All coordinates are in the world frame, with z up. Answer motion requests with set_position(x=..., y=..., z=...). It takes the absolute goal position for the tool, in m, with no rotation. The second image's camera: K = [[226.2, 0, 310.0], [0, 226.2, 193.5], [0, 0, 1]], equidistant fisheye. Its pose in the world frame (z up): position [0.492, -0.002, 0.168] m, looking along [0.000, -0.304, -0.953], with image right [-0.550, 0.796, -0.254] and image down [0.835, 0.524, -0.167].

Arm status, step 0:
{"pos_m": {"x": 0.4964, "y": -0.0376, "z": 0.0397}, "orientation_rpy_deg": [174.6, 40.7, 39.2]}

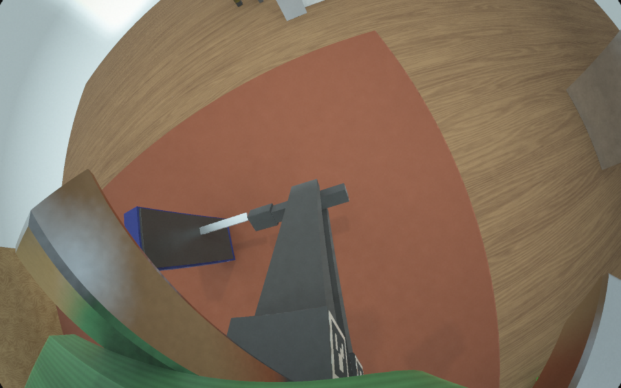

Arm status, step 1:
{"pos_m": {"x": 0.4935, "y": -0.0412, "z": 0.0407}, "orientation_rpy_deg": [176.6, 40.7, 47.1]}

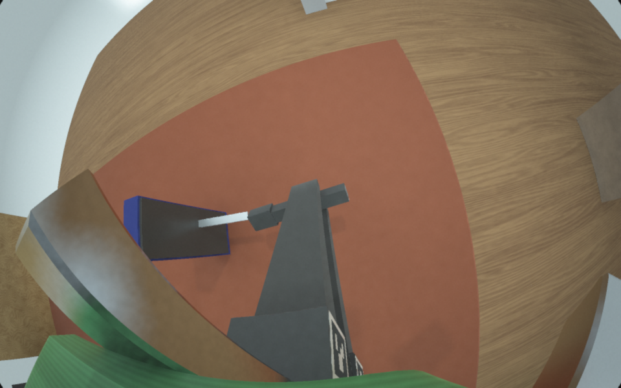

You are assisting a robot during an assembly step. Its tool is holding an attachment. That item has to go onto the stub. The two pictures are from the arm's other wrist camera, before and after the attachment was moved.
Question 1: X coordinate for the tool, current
0.4935

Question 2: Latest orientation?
[176.6, 40.7, 47.1]

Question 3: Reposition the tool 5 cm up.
set_position(x=0.4935, y=-0.0412, z=0.0907)
